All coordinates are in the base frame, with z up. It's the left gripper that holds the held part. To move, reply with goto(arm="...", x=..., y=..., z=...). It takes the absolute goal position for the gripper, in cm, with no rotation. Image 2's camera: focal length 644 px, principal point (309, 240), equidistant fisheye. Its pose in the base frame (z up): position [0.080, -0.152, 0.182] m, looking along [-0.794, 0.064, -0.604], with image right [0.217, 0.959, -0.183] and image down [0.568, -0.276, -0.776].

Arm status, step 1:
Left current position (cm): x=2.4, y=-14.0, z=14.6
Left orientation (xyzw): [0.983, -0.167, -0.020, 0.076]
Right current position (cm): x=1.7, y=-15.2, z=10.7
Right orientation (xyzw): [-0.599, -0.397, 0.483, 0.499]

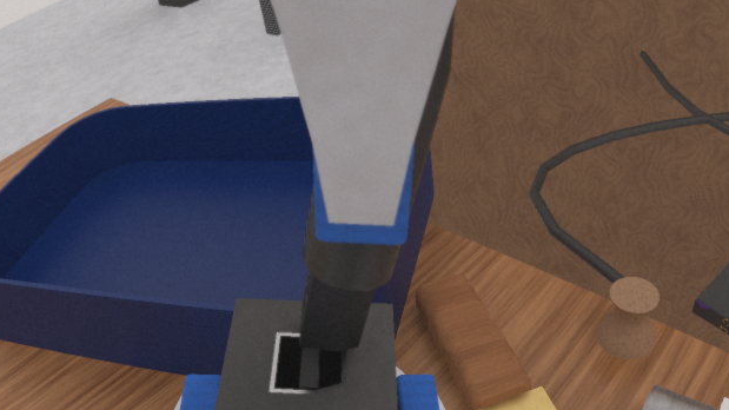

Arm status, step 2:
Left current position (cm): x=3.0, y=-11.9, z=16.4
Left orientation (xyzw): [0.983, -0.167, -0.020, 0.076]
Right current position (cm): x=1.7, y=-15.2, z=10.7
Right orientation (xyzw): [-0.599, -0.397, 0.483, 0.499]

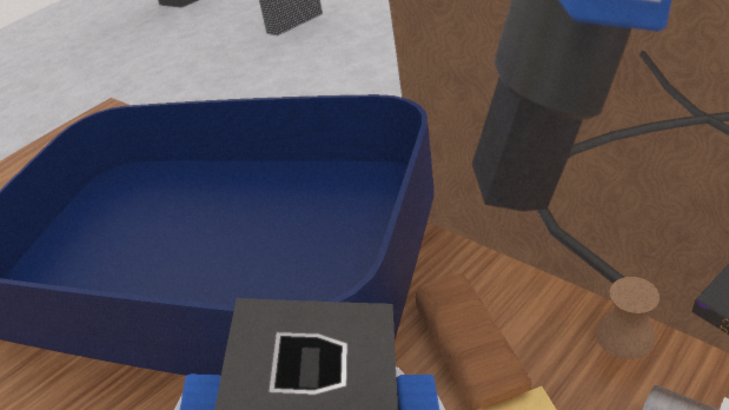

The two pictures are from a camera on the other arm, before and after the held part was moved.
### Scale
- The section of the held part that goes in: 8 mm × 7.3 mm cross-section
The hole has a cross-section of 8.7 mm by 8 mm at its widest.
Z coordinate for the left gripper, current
16.4 cm
